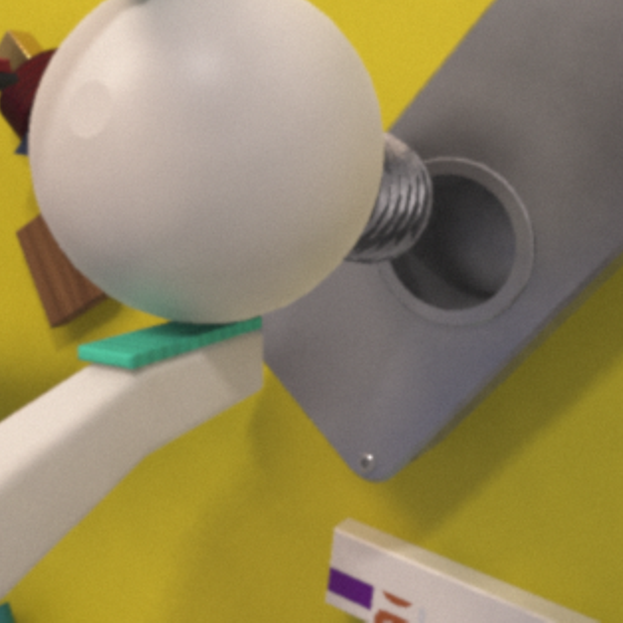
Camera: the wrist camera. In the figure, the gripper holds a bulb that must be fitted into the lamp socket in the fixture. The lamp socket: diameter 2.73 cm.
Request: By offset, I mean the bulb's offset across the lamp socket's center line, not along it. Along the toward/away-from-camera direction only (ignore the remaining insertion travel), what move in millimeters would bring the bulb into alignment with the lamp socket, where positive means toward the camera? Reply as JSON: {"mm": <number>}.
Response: {"mm": 9.3}

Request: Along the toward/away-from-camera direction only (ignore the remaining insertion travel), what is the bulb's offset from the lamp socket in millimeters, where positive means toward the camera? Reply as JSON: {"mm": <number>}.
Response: {"mm": -9.3}

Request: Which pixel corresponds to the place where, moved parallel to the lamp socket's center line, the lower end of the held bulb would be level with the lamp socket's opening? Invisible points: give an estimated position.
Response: (396, 197)

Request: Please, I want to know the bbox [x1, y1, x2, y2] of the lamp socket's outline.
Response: [386, 174, 515, 310]

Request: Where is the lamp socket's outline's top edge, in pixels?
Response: (435, 175)

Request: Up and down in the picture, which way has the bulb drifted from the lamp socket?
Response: Up

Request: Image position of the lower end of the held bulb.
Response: (373, 199)

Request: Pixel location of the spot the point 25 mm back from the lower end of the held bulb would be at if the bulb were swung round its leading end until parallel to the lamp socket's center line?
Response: (310, 206)

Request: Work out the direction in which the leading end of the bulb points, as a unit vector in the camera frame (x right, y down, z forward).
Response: [0.54, 0.18, 0.82]

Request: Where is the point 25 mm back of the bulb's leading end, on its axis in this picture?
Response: (313, 180)

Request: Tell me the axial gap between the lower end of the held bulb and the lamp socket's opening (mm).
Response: 10.3

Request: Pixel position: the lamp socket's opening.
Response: (448, 242)

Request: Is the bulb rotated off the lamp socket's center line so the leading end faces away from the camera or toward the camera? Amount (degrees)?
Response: 3° away

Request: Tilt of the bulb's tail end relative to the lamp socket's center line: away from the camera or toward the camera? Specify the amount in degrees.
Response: 3° toward

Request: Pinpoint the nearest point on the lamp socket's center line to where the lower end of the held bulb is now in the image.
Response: (427, 247)
